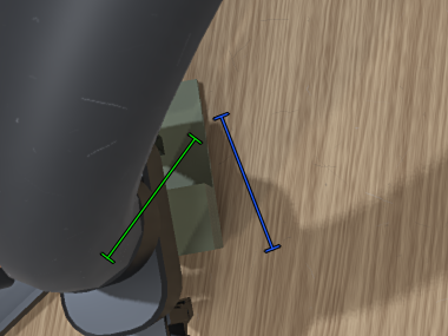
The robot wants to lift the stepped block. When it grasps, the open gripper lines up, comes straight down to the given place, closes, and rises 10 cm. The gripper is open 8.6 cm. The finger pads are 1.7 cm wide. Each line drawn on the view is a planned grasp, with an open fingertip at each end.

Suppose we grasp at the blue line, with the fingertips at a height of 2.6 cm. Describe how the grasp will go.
The fingers miss it, and close on air.
